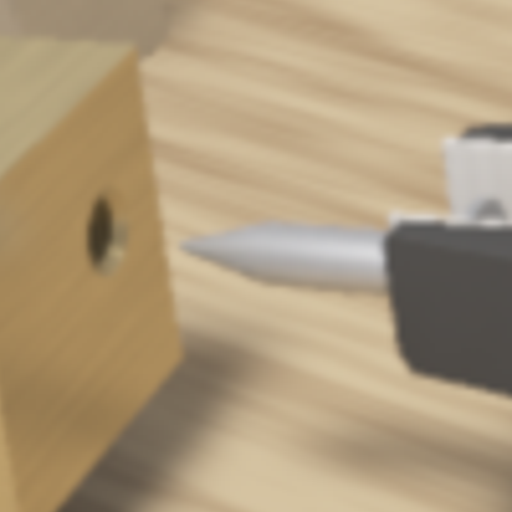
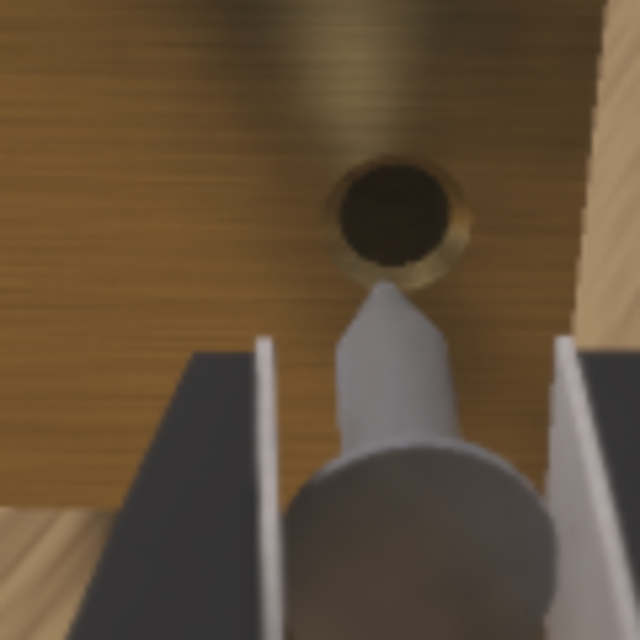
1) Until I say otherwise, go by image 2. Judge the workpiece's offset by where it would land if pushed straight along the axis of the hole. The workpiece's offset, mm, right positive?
-1.1 mm
